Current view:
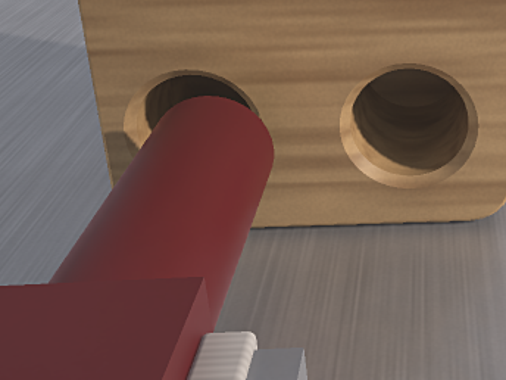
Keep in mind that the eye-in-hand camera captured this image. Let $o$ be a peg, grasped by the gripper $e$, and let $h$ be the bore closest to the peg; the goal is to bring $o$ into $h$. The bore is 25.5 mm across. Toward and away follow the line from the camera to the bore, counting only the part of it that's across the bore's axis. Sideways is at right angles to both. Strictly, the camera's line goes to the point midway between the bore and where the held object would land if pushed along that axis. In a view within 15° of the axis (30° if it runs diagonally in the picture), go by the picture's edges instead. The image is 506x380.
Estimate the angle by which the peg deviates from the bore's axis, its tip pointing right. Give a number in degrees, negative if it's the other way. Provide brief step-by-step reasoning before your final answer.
Tip at (213,150)
50 mm back along its center line: (130,313)
If it were straight, that would be at (130,313)
The difference has a component of 0.0 px left
At about 6.94 px/mm, that's 0.0 / 6.94 = 0.0 mm
Its back end leans asin(0.0 / 50) = 0° that way
Final answer: 0
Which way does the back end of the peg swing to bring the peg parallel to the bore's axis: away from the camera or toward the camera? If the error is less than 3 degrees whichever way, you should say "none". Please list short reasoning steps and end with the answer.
If it were straight, the peg would be seen about 31° from end-on
It's seen about 31° from end-on
Its back end leans 31 - 31 = 0°
Final answer: none
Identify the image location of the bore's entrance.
(194,134)
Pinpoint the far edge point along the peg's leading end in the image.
(188,196)
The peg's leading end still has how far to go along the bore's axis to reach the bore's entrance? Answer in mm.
7.5 mm
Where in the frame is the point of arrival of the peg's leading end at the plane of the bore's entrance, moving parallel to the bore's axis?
(222,134)
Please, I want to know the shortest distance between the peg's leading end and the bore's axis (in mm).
5.8 mm
